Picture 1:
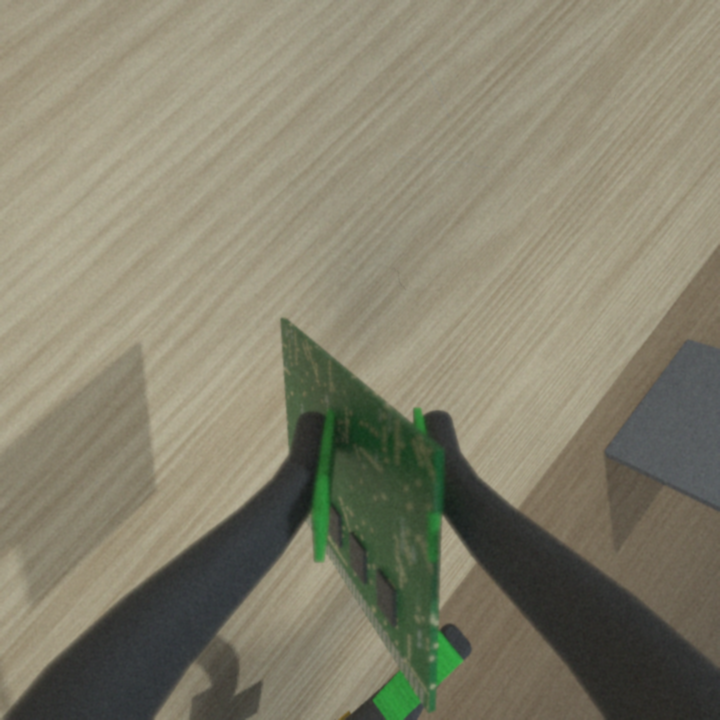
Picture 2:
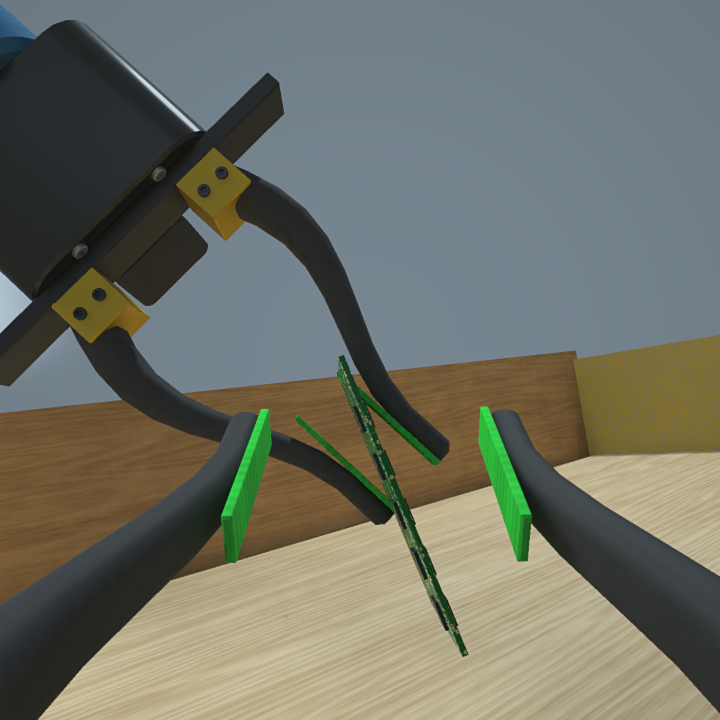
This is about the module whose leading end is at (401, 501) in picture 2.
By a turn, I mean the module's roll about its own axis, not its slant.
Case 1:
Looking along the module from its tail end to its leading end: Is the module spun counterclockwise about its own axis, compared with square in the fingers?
Yes
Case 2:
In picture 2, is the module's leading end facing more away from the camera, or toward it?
Toward
